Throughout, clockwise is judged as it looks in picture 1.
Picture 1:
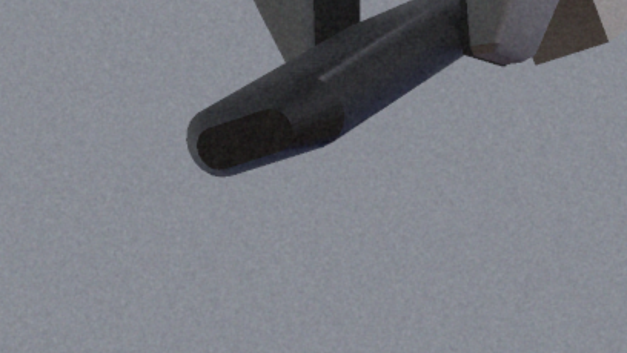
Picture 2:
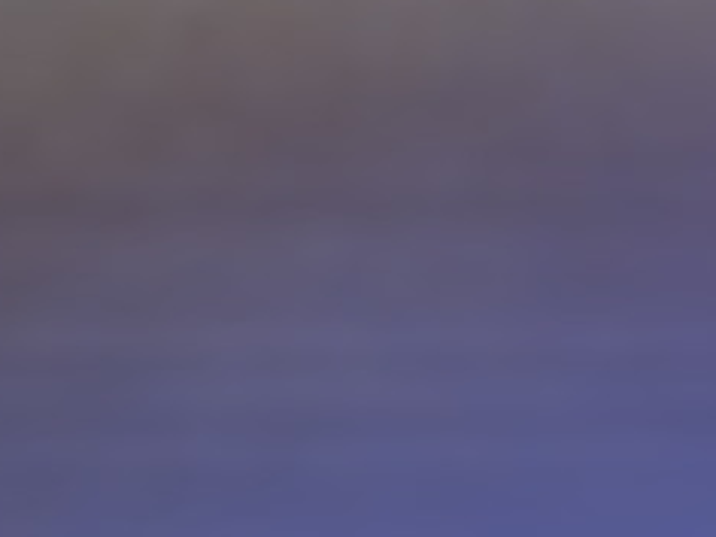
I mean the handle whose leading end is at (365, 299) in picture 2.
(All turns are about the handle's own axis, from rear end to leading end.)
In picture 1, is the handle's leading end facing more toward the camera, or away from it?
toward
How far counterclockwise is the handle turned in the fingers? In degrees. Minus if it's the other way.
9
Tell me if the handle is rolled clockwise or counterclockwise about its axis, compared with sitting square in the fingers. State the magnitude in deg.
counterclockwise, 9°
